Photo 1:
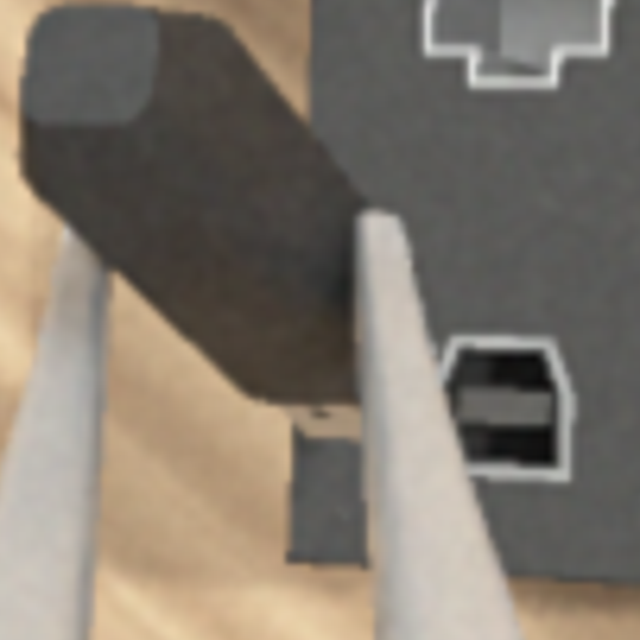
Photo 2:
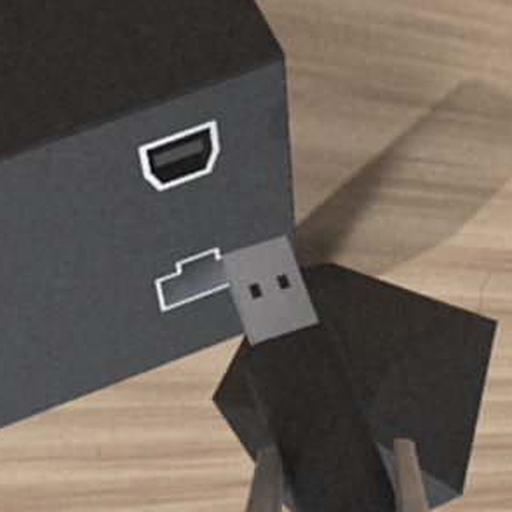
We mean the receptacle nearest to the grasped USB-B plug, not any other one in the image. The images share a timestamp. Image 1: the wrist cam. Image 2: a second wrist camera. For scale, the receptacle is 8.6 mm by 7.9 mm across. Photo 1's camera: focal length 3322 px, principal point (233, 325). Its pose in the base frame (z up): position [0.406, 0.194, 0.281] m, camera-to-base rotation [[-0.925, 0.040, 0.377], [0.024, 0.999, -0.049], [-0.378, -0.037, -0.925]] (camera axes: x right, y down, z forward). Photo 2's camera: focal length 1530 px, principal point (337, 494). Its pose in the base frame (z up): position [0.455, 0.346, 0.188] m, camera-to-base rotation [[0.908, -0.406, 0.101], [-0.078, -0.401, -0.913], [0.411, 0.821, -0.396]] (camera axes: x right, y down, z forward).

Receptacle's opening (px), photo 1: (499, 407)
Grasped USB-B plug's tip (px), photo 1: (378, 384)
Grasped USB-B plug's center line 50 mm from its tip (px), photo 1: (113, 91)
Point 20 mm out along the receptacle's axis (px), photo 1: (400, 402)
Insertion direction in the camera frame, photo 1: [0.38, 0.04, 0.93]
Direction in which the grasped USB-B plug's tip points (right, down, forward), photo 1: [0.30, 0.30, 0.91]
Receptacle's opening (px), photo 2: (181, 157)
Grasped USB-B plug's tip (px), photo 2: (252, 253)
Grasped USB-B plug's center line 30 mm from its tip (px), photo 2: (337, 481)
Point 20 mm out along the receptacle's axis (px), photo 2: (242, 280)
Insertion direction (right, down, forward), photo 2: [-0.41, -0.82, 0.40]
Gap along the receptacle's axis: 16.3 mm
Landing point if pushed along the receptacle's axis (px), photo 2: (202, 155)
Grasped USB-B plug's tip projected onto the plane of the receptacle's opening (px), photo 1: (460, 389)
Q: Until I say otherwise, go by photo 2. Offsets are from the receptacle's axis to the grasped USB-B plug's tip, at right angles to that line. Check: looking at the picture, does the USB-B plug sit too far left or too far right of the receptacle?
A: Too far right
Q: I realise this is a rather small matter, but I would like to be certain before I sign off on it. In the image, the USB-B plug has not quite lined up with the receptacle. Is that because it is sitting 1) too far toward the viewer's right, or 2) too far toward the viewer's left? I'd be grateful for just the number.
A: 1
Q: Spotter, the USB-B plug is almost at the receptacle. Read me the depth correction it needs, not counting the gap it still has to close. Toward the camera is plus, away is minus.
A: +1.6 mm
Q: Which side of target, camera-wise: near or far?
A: Far.
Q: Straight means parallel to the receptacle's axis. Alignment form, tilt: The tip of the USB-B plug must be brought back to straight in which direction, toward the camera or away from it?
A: The tip must be brought back 14.6° away from the camera.
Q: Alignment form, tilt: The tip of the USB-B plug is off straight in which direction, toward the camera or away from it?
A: The tip is off straight by 14.6° toward the camera.
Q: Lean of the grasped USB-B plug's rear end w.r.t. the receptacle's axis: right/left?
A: Left
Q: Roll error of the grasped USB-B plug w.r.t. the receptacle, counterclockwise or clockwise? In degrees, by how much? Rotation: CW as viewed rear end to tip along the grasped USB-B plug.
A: Counterclockwise, 1.0°
